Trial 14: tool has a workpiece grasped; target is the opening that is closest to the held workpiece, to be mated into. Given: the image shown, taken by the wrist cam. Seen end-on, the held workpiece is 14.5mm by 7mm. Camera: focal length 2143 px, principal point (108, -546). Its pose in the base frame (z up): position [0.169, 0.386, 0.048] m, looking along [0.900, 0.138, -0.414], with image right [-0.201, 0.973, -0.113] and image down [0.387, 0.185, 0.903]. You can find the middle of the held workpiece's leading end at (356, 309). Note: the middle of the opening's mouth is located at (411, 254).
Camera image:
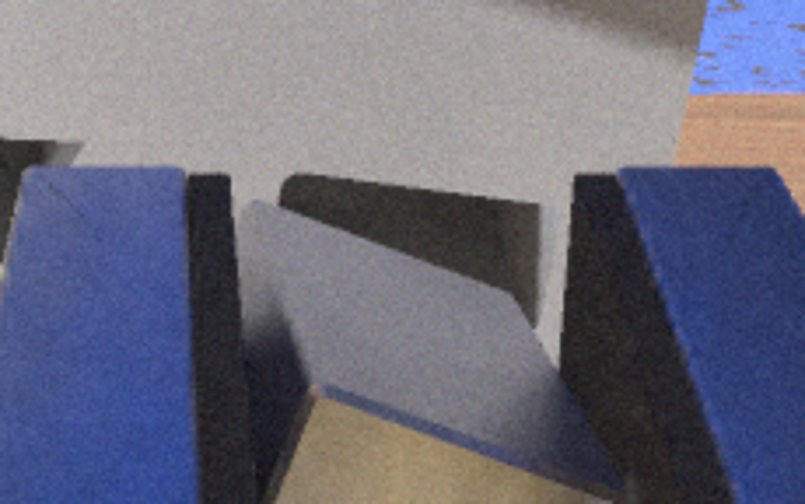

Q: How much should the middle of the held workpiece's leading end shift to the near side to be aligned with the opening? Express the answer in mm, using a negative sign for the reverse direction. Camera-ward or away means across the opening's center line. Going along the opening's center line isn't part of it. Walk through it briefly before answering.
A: Leading end at (356, 309), opening at (411, 254)
Gap along the axis ≈ 9.3 mm
Pushed straight in, it lands at (333, 208)
Its miss has a component of 62.9 px to the near side
Scale that way ≈ 16.9 px/mm
Offset = 62.9 / 16.9 = 3.7 mm
Answer: -3.7
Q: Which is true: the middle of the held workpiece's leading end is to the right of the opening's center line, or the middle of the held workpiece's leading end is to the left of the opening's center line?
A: Left
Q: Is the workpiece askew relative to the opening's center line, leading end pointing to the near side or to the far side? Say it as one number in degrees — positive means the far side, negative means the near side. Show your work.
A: If it were straight, the workpiece would be seen about 34° from end-on
It's seen about 25° from end-on
Its rear end leans 34 - 25 = 9° to the near side, so its leading end points to the far side
Answer: 9
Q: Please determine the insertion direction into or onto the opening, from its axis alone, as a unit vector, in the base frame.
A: [0.81, 0.08, -0.58]
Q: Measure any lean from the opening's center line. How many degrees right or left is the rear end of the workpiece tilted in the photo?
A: 5° right.
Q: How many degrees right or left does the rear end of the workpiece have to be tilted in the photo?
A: 5° left.
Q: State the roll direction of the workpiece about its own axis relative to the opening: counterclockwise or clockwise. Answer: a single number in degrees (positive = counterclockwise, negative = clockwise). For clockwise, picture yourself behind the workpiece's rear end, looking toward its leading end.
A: -13
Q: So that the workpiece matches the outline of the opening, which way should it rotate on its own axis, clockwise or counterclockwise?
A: Counterclockwise
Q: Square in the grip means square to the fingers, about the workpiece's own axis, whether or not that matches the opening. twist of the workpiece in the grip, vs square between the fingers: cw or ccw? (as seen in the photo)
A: cw
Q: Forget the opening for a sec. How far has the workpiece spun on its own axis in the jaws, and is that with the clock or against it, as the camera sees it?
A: 22 degrees with the clock
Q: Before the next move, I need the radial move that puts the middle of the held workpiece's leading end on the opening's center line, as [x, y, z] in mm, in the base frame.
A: [0.7, 4.7, 1.7]
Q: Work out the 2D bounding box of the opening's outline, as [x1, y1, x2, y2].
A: [259, 170, 564, 336]
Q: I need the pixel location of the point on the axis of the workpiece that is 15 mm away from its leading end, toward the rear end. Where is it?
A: (419, 458)
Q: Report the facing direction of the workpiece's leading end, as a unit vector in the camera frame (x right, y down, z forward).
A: [-0.06, -0.02, 1.00]
